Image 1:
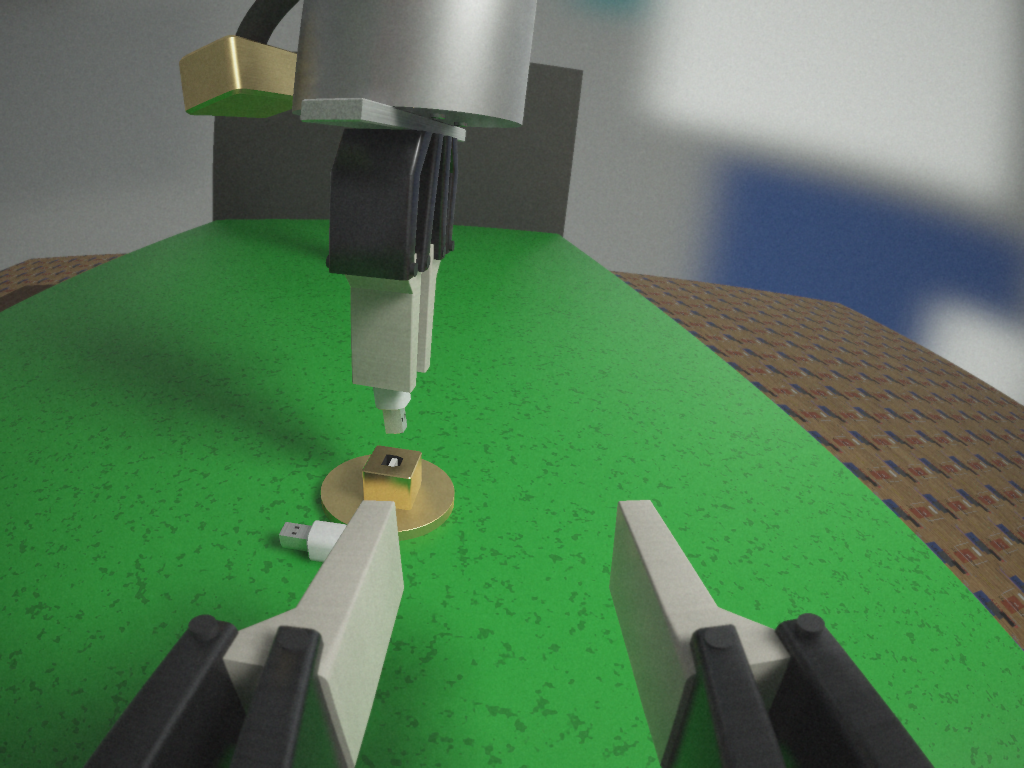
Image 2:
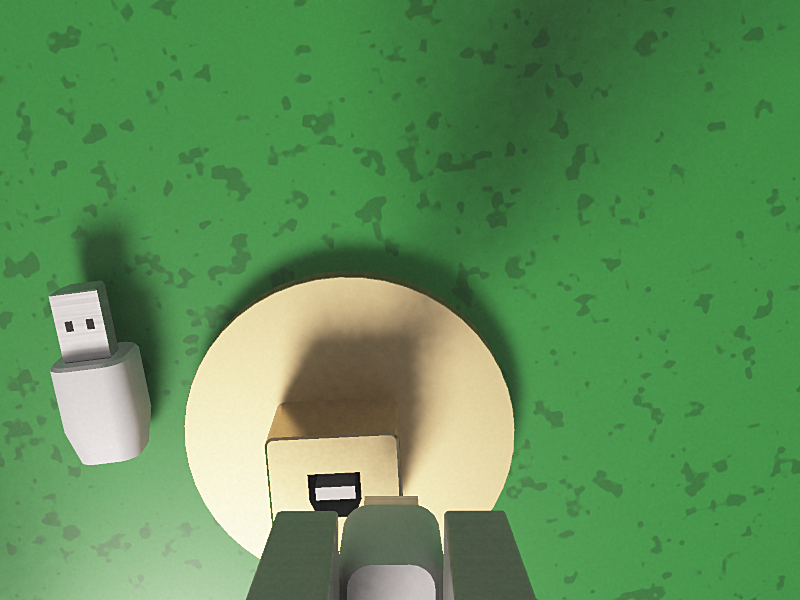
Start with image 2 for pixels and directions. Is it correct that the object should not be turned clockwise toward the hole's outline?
Yes
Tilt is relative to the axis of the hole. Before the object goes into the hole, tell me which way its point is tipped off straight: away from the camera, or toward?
Away
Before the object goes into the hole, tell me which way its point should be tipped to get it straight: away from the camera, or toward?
Toward
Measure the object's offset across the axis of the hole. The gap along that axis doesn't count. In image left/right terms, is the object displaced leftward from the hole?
No
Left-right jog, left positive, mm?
9.0 mm
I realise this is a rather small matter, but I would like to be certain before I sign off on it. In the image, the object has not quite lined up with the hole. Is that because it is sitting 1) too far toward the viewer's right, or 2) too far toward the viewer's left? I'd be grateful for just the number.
1
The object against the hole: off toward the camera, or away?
toward the camera
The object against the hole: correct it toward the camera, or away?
away
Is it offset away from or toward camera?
Toward
